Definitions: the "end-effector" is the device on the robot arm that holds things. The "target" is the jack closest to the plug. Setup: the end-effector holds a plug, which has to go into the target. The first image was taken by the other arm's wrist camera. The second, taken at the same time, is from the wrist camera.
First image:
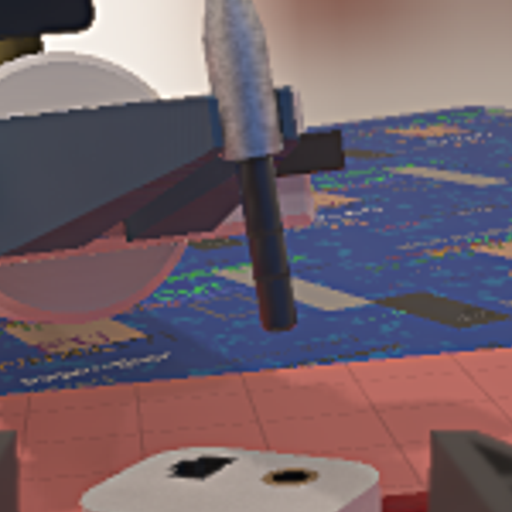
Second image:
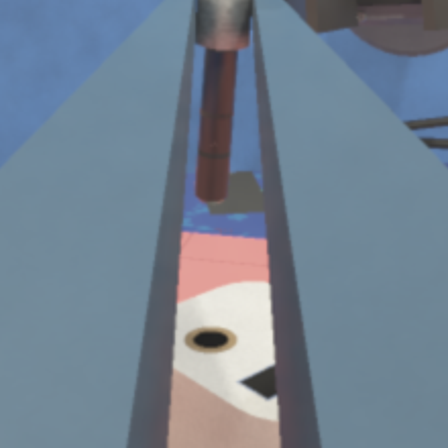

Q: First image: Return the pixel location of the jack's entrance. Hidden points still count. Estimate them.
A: (290, 477)

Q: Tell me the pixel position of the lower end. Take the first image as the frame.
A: (280, 329)

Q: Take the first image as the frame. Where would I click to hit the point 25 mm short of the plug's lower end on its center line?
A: (257, 184)

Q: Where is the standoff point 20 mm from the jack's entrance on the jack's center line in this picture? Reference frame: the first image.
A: (282, 366)

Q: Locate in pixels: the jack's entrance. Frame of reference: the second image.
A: (210, 339)

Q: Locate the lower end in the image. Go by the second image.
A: (210, 199)

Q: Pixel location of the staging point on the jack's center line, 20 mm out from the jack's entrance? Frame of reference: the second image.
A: (211, 233)

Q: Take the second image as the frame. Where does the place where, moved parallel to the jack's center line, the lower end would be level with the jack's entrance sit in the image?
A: (210, 339)

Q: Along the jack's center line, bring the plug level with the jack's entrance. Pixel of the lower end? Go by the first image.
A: (291, 477)

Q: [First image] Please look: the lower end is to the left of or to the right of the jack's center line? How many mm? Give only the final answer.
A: 0 mm

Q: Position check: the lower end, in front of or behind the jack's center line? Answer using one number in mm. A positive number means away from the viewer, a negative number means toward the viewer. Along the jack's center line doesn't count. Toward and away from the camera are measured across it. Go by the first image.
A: 0

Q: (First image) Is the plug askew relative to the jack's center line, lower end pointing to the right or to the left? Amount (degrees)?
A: 5° right

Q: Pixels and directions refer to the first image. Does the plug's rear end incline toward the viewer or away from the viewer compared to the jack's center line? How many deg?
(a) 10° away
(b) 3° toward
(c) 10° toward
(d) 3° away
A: d

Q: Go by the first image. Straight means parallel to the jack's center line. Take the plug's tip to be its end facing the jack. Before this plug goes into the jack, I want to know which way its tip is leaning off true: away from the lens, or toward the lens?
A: Toward the lens
